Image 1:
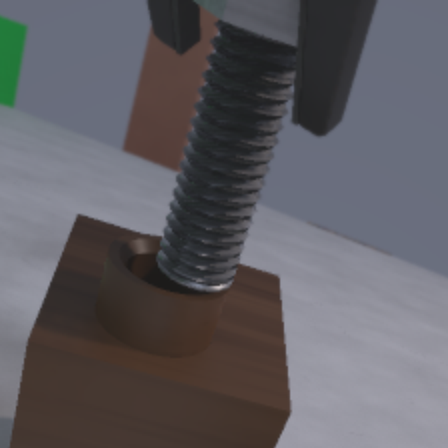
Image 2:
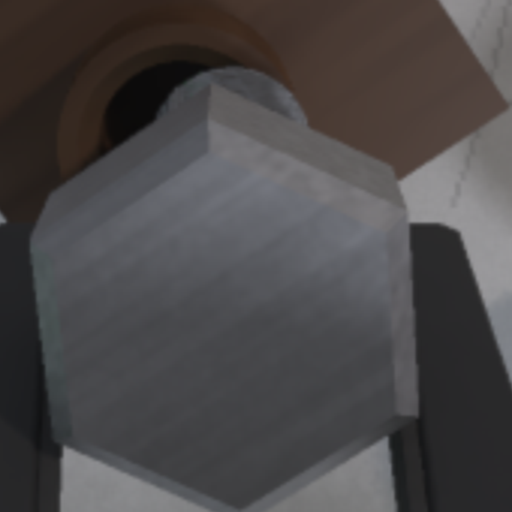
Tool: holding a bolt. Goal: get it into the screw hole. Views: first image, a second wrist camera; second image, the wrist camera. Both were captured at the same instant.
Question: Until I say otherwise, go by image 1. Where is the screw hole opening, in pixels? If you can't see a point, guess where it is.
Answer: [170, 266]

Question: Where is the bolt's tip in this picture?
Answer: [194, 272]

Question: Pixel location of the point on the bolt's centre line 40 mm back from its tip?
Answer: [256, 54]

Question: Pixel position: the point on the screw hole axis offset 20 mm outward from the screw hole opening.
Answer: [198, 168]

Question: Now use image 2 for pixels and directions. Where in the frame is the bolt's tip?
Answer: [232, 143]

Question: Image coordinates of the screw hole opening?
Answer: [180, 146]

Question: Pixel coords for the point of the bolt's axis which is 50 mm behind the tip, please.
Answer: [227, 295]

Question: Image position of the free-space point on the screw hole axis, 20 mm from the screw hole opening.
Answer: [178, 196]

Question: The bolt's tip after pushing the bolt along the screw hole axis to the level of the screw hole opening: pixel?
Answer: [232, 140]

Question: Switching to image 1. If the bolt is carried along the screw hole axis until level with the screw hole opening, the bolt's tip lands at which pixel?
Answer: [192, 278]

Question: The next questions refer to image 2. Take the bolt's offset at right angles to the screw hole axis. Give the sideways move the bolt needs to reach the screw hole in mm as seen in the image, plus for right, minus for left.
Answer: -5.2 mm

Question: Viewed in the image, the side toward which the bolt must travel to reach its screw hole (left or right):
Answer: Left

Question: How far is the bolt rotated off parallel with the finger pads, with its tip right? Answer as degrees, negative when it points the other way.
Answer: 3

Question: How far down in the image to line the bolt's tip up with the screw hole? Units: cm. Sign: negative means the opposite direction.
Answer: 0.07

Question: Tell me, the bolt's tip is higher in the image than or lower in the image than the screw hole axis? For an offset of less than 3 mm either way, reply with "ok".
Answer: ok

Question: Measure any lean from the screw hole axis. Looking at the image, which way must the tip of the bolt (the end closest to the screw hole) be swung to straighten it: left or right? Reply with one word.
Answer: left

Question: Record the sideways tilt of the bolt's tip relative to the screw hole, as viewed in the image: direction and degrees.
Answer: Right, 2°

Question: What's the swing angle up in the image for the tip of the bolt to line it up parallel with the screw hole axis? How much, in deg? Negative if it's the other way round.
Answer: 0
